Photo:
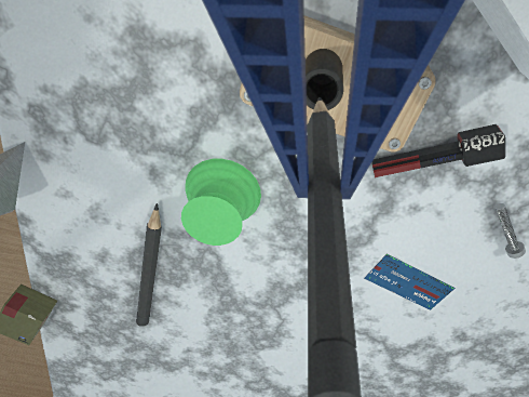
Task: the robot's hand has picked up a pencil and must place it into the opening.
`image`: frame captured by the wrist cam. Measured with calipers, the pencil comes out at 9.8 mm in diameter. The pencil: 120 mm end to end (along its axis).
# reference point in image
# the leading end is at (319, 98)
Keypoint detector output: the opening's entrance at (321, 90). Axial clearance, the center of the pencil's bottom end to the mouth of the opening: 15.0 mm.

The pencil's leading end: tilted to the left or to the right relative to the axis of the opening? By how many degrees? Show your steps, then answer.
Leading end at (319, 98)
50 mm back along its center line: (323, 175)
If it were straight, that would be at (314, 160)
The difference has a component of 9.8 px to the right
At about 3.36 px/mm, that's 9.8 / 3.36 = 2.9 mm
Its rear end leans asin(2.9 / 50) = 3° that way, so its leading end points to the left
=> Left, 3°
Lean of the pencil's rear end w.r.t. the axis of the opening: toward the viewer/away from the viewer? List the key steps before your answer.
If it were straight, the pencil would be seen about 21° from end-on
It's seen about 27° from end-on
Its rear end leans 27 - 21 = 6° away from the viewer, so its leading end points toward the viewer
=> Away
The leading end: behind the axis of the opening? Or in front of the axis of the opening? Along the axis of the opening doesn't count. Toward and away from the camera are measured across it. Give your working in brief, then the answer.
Leading end at (319, 98), opening at (321, 90)
Gap along the axis ≈ 15.0 mm
Pushed straight in, it lands at (320, 85)
Its miss has a component of 5.2 px toward the viewer
Scale that way ≈ 2.35 px/mm
Offset = 5.2 / 2.35 = 2.2 mm
=> In front
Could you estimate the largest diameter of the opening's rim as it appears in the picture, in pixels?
31 px
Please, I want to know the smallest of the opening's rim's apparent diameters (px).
31 px
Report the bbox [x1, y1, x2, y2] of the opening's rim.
[305, 74, 337, 105]
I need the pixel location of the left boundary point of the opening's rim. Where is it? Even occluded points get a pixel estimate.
(305, 89)
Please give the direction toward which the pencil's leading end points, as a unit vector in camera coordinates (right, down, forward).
[0.00, -0.66, 0.75]
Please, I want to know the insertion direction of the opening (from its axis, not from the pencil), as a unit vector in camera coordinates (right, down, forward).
[0.05, -0.58, 0.81]
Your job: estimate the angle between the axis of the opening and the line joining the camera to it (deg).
20°
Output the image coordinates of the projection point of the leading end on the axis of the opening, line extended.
(320, 104)
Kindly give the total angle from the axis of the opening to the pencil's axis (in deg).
7°
